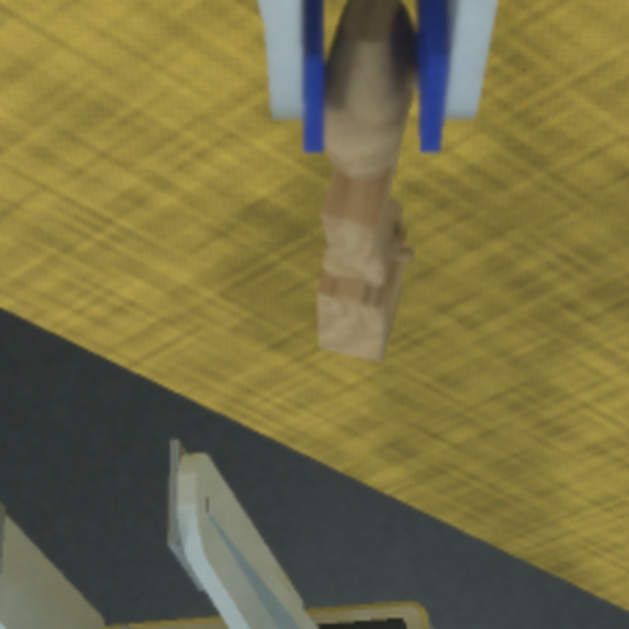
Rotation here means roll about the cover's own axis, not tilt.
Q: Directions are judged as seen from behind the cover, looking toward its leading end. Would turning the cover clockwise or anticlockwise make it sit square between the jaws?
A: Anticlockwise

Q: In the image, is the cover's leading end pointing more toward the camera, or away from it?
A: Away

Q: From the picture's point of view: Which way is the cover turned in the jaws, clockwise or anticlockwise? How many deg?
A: Clockwise, 15 deg
